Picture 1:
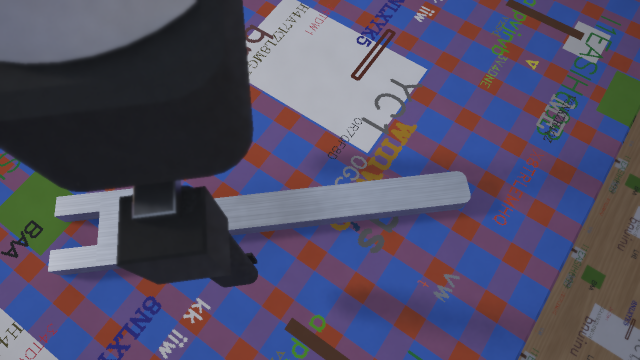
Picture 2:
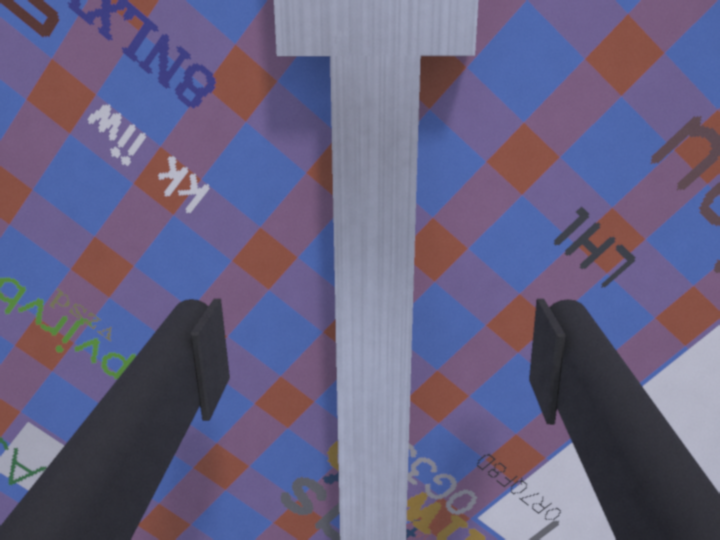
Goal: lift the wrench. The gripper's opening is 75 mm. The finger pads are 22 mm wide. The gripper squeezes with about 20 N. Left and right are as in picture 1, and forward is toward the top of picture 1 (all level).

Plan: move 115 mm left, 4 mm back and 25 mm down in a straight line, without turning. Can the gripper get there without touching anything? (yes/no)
yes
